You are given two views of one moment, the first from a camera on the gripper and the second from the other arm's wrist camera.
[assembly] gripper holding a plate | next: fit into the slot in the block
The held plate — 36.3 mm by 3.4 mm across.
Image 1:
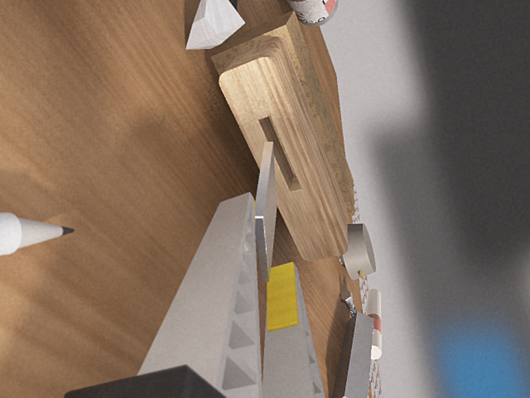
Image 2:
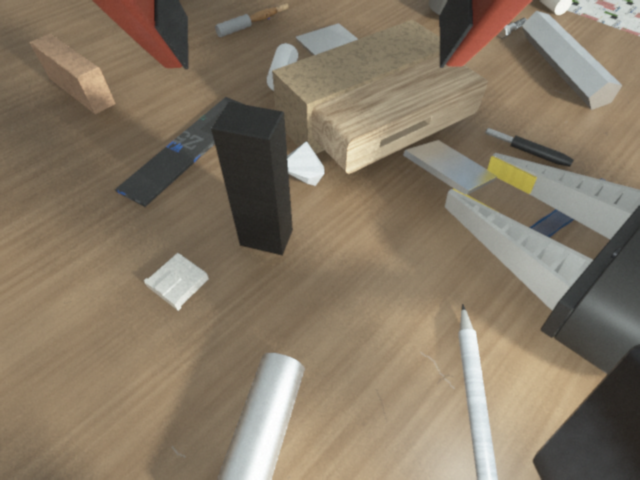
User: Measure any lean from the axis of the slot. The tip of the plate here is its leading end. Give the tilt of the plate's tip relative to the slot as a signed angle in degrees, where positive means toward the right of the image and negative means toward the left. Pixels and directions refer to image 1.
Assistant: -5.8°

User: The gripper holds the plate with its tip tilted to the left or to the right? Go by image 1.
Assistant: The tip is tilted to the left.

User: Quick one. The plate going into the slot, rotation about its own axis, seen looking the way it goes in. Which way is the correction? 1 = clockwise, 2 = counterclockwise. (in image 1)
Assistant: 2

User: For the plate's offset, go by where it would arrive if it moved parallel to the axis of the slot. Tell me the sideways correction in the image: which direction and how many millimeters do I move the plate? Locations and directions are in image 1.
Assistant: Right, 1.7 mm

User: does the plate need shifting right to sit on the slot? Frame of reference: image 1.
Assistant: yes

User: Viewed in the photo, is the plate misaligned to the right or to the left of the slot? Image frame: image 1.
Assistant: Left

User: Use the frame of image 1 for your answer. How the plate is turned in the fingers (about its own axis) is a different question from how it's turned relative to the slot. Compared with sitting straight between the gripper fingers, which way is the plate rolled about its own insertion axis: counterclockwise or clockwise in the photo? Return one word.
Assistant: clockwise

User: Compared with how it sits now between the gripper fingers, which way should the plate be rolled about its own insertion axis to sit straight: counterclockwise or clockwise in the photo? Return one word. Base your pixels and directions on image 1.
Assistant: counterclockwise

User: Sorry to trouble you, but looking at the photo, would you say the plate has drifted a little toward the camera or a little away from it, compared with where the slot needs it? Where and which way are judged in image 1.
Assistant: away

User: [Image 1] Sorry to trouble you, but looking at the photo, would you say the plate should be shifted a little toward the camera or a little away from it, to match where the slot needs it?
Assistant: toward

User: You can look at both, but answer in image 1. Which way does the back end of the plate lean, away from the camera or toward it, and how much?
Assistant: Away from the camera, 7.8 degrees.

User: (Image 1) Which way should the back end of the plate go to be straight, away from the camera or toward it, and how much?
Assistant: Toward the camera, 7.8 degrees.

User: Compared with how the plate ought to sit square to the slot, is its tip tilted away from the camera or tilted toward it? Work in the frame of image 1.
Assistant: Toward it
